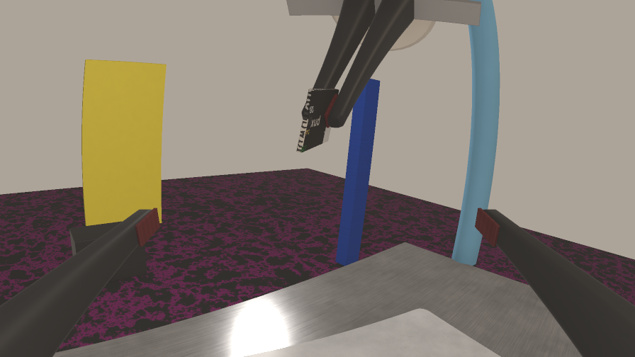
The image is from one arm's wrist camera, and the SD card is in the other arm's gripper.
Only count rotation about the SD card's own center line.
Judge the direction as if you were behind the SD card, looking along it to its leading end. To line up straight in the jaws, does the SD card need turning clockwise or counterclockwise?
clockwise

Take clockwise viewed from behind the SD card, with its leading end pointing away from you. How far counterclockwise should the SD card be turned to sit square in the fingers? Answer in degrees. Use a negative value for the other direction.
-8.2
